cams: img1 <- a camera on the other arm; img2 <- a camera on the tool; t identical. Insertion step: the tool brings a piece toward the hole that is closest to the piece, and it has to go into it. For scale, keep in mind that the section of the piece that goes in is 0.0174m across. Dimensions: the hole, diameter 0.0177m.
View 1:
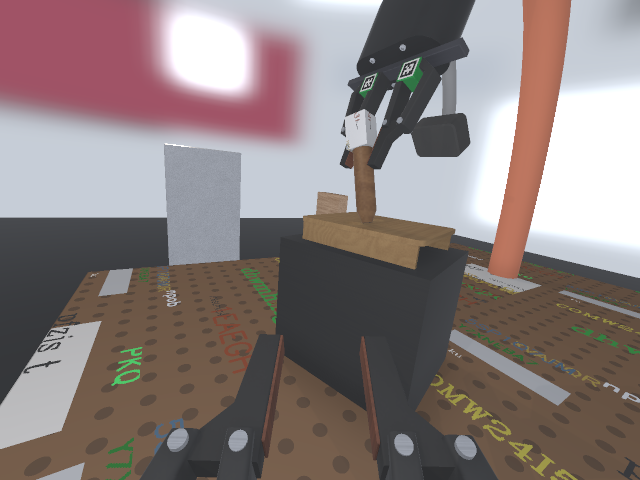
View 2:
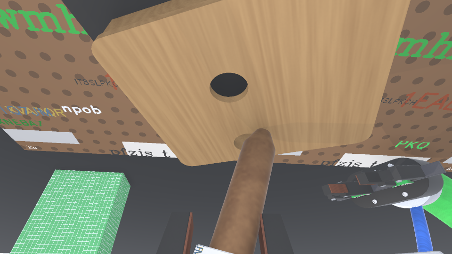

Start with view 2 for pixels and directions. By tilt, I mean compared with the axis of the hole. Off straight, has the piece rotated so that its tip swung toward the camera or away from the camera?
Away from the camera
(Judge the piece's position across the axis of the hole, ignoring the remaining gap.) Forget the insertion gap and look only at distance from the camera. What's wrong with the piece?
Too close to the camera.
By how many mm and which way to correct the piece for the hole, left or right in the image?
8.3 mm left
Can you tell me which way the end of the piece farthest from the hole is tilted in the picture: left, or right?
Left
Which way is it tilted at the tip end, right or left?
right
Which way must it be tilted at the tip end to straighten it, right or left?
left
